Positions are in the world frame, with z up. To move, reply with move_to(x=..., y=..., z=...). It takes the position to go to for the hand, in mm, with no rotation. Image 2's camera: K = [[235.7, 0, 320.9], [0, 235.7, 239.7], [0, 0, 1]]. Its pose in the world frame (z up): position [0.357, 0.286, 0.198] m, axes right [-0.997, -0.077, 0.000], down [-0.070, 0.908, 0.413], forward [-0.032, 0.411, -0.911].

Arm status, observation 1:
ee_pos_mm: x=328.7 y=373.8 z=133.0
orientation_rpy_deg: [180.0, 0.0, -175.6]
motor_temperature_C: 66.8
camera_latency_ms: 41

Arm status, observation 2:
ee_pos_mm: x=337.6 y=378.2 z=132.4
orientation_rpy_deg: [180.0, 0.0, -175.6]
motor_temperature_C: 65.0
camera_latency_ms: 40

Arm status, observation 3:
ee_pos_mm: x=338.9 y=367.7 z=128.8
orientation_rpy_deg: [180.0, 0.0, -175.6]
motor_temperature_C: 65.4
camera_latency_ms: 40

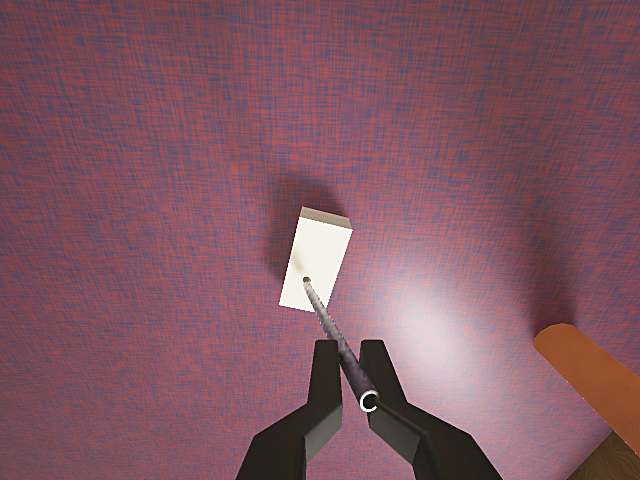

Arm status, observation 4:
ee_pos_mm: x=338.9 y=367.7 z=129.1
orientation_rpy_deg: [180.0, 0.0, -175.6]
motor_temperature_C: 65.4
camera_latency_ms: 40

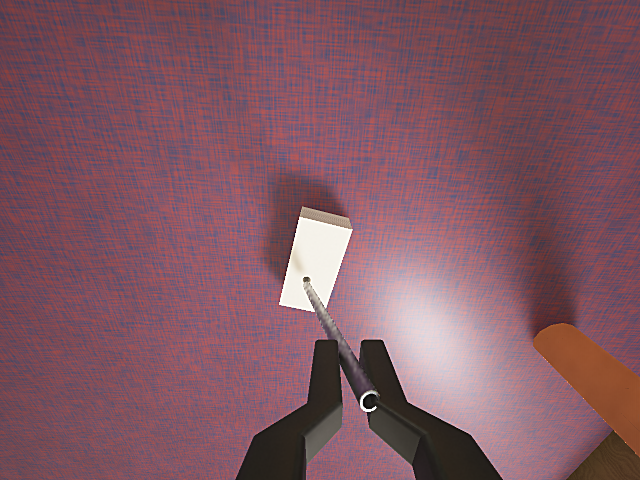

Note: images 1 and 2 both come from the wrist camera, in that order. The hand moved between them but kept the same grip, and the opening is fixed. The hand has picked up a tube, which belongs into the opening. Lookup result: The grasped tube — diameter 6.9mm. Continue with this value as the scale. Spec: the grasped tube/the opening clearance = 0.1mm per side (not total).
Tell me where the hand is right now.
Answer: x=338.9 y=367.7 z=129.1
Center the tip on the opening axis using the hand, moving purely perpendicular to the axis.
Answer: move_to(x=339.7, y=367.8, z=129.1)
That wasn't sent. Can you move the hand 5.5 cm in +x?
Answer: move_to(x=393.9, y=367.7, z=129.1)
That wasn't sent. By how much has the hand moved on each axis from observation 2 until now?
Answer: x=1.3 y=-10.5 z=-3.3
